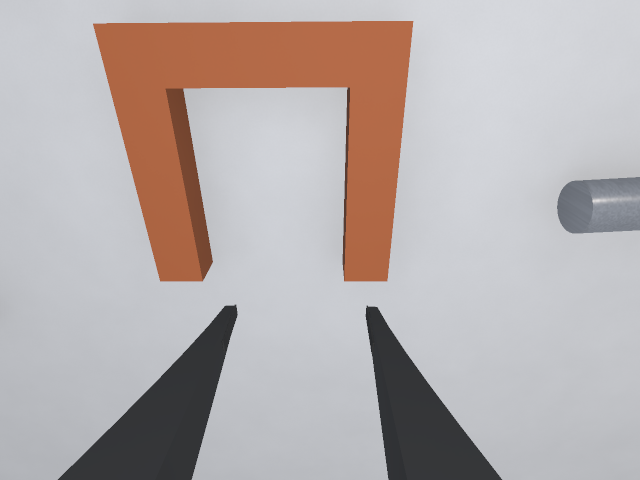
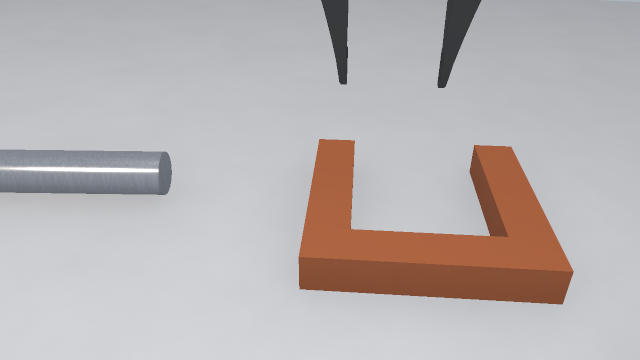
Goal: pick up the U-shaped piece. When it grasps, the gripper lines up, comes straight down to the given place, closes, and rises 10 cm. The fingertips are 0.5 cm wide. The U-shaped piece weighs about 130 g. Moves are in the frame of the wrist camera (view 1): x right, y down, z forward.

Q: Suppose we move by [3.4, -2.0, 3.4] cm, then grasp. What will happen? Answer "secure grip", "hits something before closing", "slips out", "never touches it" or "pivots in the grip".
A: never touches it

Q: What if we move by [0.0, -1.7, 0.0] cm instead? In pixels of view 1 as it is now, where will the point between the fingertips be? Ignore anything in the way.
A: [301, 268]

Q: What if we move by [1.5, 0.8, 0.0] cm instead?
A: [338, 329]

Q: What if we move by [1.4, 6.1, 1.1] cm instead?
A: [335, 449]

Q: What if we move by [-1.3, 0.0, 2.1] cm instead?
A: [275, 301]

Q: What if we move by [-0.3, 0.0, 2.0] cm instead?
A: [297, 301]

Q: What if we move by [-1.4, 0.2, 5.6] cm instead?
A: [281, 294]
